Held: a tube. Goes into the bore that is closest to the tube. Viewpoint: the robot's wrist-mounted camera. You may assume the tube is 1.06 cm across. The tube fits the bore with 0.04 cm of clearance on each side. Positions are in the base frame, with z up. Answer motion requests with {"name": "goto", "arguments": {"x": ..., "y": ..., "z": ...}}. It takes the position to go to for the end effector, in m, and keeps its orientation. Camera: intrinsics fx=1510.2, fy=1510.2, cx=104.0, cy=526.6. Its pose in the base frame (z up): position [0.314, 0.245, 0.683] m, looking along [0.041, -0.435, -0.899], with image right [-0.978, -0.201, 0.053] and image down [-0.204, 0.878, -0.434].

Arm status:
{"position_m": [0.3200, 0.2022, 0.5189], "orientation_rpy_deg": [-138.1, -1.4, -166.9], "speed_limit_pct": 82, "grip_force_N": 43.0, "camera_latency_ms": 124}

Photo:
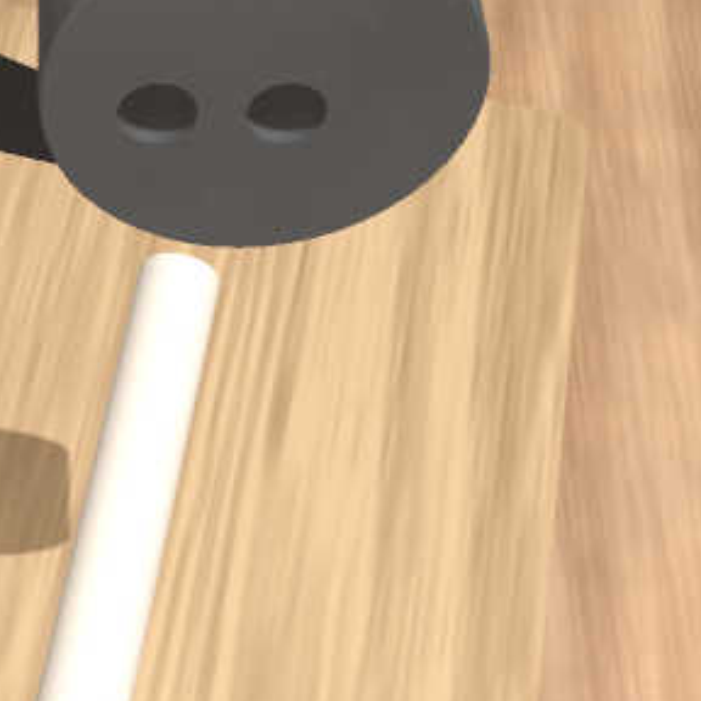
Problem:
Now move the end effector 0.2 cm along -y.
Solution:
{"name": "goto", "arguments": {"x": 0.3200, "y": 0.2002, "z": 0.5189}}
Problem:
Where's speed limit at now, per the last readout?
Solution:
82%
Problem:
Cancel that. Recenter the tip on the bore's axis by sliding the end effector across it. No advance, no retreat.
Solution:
{"name": "goto", "arguments": {"x": 0.3214, "y": 0.2026, "z": 0.5180}}
